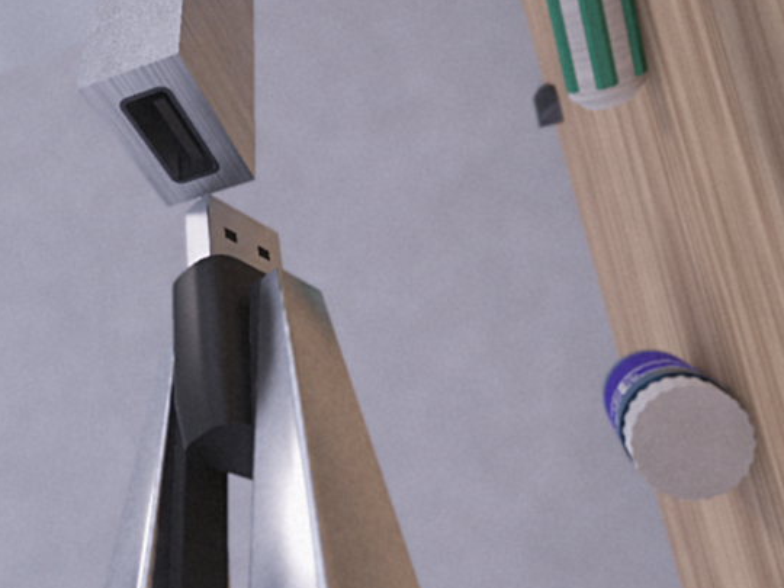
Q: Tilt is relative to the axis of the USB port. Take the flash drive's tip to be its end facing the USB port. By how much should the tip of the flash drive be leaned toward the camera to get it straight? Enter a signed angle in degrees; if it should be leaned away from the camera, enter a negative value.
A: 2°
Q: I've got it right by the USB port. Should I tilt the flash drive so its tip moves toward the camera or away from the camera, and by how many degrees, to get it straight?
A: Tip toward the camera, 2°
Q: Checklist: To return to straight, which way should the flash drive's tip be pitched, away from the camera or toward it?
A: The tip should be pitched 2° toward the camera.
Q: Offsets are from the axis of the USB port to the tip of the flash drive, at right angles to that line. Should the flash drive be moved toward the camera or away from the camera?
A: toward the camera
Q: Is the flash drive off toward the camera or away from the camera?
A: away from the camera
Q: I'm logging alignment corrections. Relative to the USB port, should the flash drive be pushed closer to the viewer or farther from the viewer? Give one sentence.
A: It should be pushed closer to the viewer.
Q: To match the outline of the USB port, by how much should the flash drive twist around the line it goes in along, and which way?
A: Clockwise, 25°.
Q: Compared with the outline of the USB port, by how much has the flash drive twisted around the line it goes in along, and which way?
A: Anticlockwise, 25°.
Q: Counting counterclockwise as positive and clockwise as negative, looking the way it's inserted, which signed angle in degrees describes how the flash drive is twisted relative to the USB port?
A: 25°
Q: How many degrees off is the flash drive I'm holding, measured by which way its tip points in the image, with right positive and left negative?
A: -4°
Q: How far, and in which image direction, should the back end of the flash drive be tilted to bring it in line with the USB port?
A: 4° to the left
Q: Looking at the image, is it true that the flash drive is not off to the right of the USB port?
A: No
